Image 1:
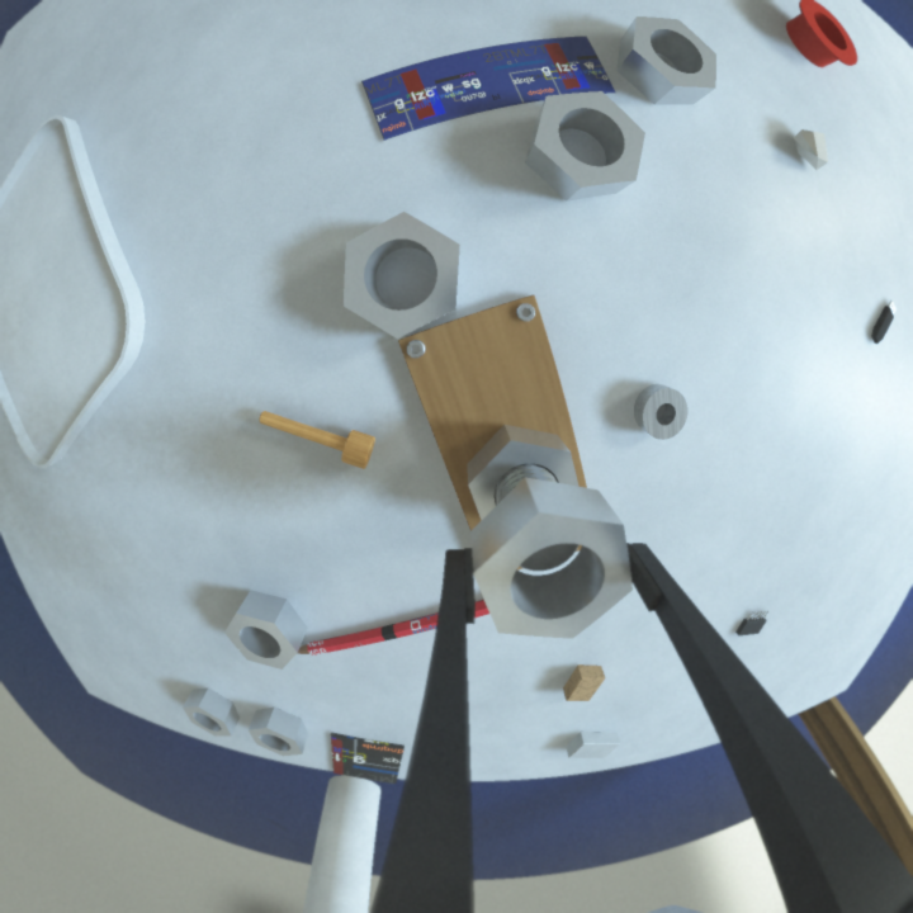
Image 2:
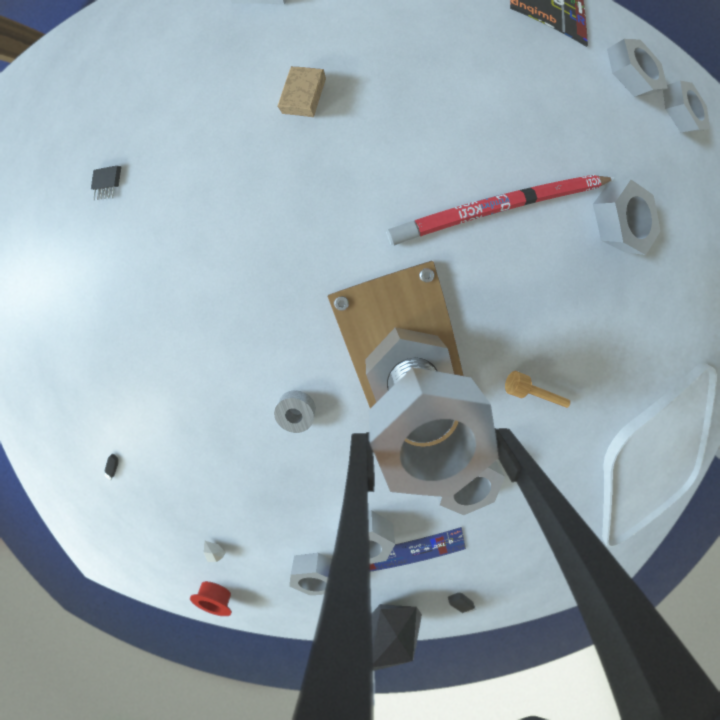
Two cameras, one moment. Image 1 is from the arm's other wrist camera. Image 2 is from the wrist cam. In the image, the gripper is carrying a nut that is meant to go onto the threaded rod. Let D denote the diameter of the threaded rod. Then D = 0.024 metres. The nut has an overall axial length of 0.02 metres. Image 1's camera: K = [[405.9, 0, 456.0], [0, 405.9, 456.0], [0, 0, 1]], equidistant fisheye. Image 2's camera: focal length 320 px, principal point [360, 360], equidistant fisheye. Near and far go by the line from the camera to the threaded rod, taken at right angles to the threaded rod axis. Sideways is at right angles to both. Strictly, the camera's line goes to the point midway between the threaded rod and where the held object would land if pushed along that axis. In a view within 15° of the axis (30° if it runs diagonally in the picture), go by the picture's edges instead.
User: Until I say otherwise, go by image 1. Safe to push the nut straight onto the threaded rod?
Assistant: Yes. It's lined up and straight, so push it straight on.
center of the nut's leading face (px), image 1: [543, 541]
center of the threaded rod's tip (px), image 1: [544, 541]
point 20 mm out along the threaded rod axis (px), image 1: [558, 582]
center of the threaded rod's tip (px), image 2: [426, 418]
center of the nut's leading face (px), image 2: [427, 419]
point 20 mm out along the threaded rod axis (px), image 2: [437, 450]
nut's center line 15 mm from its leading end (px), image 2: [435, 442]
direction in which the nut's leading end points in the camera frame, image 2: [0.01, -0.35, 0.94]
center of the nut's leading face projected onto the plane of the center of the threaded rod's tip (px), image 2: [427, 418]
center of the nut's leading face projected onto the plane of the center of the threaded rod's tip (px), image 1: [543, 541]
